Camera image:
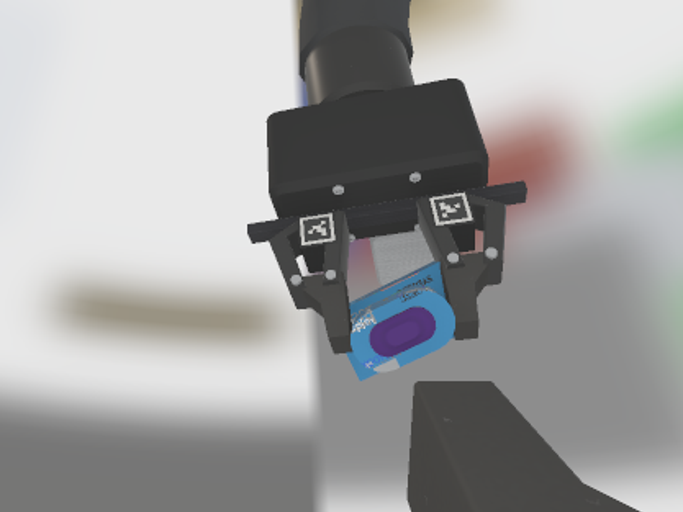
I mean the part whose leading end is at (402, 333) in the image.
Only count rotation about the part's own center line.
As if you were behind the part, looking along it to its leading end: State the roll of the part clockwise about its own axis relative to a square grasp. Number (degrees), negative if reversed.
19

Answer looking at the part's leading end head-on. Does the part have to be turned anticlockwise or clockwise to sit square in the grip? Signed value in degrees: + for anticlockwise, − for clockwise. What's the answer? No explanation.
-19

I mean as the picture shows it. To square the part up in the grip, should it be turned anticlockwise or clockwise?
clockwise
